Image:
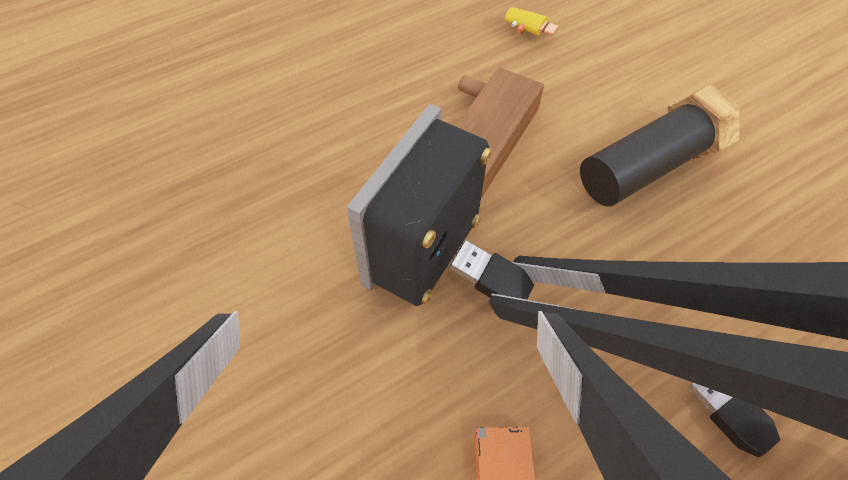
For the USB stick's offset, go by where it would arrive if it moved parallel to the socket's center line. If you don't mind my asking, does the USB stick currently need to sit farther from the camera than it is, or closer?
closer
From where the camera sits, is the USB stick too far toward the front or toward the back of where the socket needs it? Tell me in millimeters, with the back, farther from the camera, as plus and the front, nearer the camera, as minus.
+10 mm
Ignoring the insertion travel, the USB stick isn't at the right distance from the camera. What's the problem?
It's too far from the camera.
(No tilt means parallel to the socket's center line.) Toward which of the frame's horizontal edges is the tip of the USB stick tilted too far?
Toward the top edge
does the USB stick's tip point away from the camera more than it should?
no
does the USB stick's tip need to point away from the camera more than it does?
yes
